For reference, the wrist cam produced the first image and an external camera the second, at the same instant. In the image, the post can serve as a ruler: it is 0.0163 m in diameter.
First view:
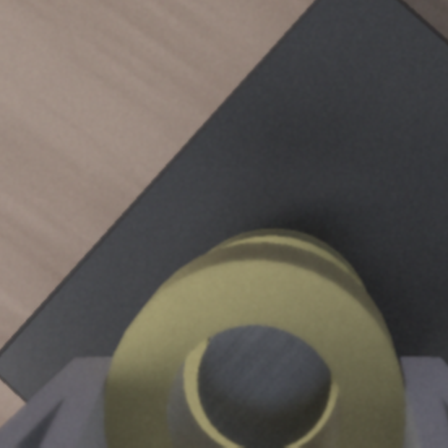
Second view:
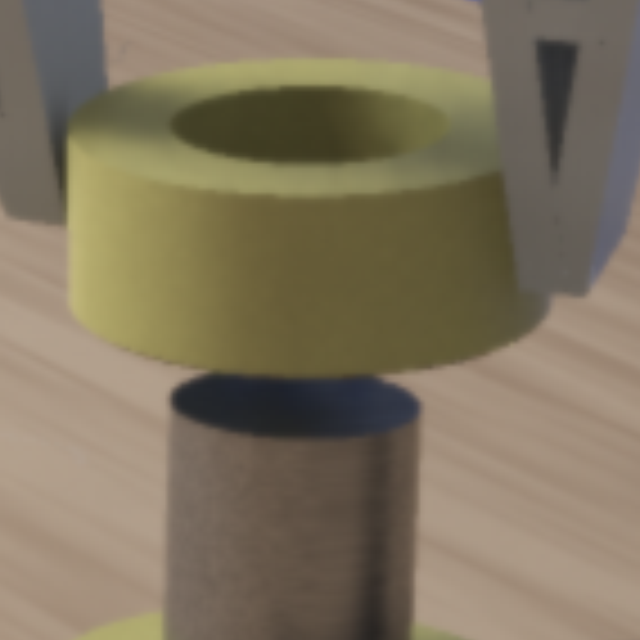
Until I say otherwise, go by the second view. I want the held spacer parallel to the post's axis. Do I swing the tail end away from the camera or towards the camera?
away

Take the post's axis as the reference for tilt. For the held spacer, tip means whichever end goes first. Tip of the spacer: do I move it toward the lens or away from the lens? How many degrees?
Toward the lens, 2°

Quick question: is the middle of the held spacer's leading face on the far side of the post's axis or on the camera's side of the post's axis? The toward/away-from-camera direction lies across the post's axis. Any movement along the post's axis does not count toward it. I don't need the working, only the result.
far side

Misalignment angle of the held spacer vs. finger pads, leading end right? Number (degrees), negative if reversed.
1

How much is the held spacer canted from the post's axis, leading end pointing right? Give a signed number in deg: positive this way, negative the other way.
2

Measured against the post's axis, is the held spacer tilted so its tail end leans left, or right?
left
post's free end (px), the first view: (264, 381)
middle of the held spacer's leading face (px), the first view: (261, 377)
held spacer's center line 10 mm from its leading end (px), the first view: (255, 406)
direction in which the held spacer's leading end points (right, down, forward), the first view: [0.01, 0.02, 1.00]
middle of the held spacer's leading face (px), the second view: (309, 302)
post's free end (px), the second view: (295, 402)
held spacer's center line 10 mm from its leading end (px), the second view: (309, 154)
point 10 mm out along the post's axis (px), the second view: (300, 253)
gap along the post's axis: 6 mm
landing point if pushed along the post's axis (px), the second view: (306, 394)
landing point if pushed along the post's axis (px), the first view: (263, 364)

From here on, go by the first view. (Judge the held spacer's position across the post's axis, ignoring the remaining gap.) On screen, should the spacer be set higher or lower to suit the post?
lower

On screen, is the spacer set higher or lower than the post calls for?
higher
